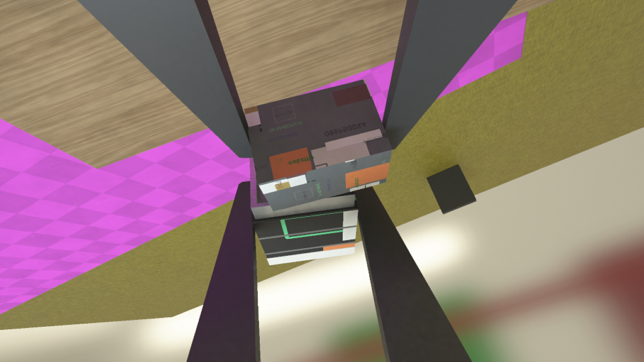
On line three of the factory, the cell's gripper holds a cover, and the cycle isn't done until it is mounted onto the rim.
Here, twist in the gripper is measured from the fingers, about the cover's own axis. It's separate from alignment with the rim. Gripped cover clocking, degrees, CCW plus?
+11°
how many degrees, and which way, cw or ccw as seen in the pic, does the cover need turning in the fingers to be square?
11° cw
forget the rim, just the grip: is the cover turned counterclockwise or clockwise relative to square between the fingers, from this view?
counterclockwise
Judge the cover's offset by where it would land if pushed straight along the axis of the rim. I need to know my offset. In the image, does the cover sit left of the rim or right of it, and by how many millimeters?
Right of it, 10 mm
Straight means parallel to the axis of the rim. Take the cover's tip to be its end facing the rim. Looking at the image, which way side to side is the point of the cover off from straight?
Right
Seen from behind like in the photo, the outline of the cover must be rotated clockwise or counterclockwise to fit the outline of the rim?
clockwise
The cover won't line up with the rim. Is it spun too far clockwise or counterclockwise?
It's spun 6° too far counterclockwise.
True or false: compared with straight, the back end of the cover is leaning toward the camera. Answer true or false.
true
